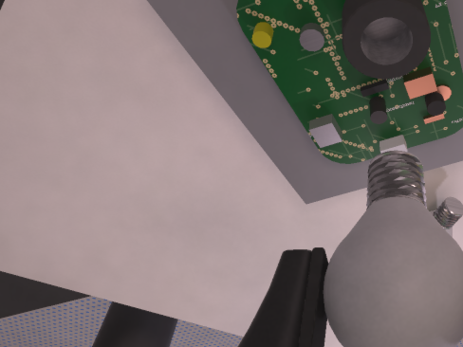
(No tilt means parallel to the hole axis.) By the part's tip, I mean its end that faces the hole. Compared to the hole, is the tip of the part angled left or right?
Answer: Right.
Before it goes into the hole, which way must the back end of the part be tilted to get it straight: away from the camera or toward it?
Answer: The back end must be tilted 3° toward the camera.
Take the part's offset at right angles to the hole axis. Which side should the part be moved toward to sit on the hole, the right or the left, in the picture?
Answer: right
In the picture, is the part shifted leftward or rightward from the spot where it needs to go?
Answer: It's shifted leftward.
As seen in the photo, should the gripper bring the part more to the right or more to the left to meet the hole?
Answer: It should bring it more to the right.
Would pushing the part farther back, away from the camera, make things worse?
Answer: Yes
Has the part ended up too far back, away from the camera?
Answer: Yes
